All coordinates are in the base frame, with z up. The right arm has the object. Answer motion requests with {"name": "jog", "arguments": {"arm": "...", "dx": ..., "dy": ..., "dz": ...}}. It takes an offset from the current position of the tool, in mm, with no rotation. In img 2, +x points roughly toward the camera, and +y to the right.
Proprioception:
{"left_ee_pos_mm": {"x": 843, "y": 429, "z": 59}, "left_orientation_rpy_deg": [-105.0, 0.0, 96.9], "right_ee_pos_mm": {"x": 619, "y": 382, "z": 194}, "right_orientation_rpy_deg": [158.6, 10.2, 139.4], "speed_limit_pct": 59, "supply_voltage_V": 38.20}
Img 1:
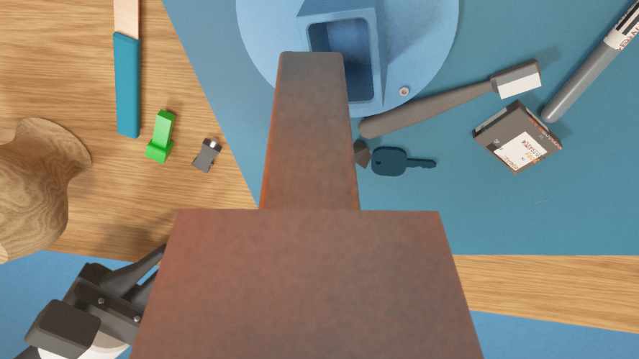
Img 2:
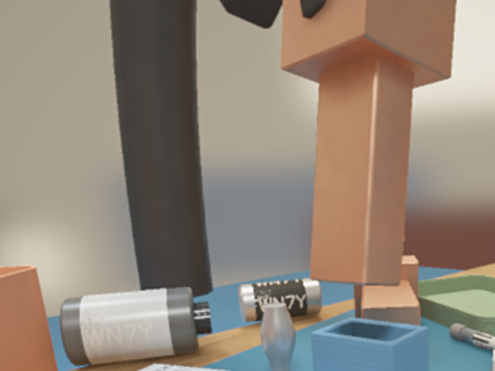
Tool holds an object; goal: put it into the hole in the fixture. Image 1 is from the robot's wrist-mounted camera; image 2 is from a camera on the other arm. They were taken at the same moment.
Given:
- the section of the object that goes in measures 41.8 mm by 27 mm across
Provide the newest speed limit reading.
59%
